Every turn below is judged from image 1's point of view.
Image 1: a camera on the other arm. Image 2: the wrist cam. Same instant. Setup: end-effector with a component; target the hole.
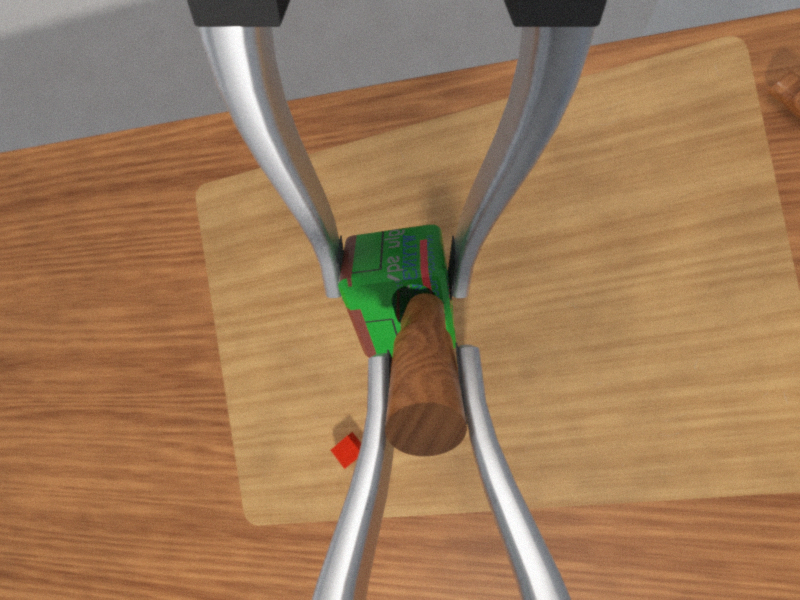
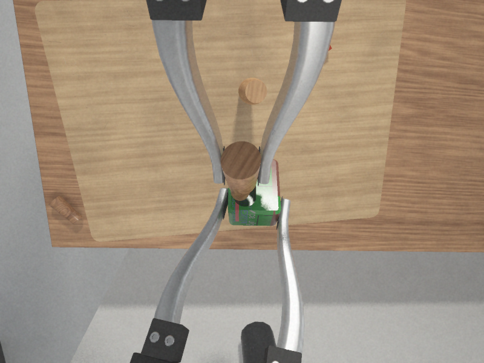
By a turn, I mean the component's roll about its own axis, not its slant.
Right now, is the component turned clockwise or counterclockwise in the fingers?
clockwise
